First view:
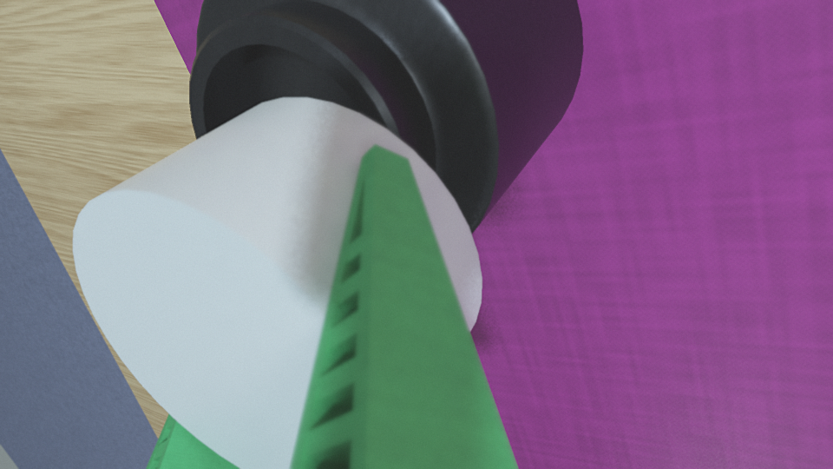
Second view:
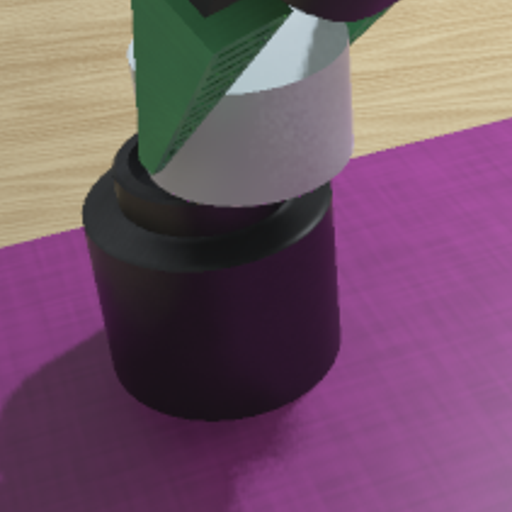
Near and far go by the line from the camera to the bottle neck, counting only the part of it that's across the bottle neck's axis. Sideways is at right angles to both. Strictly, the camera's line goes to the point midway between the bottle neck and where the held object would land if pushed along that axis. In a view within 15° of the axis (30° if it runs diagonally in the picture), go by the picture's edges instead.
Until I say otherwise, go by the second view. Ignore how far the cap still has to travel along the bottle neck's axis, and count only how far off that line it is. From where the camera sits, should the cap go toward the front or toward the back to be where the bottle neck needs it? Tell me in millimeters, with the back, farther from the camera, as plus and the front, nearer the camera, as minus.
+12.1 mm

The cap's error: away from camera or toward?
Toward the camera.

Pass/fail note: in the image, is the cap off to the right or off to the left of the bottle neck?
Off to the right
